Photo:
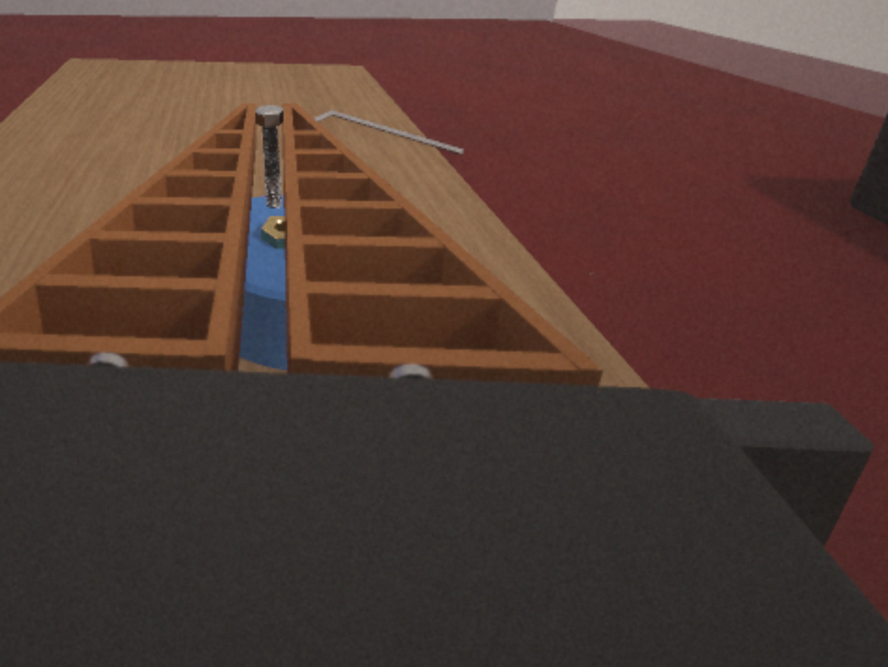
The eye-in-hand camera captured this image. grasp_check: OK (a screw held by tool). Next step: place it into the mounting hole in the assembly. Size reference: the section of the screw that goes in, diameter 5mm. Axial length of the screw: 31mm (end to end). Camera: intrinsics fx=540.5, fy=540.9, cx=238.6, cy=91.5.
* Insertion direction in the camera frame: [-0.03, 0.95, 0.31]

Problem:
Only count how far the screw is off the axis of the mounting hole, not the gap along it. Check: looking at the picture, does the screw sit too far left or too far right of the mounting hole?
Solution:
Too far left

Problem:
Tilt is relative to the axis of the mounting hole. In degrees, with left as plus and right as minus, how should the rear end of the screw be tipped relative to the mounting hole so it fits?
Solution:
-6°
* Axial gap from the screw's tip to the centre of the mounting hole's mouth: 8 mm
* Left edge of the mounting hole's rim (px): (274, 225)
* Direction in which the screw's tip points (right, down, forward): [0.07, 0.96, 0.26]
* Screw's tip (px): (274, 205)
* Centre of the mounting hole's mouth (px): (284, 225)
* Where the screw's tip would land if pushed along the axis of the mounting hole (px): (272, 227)
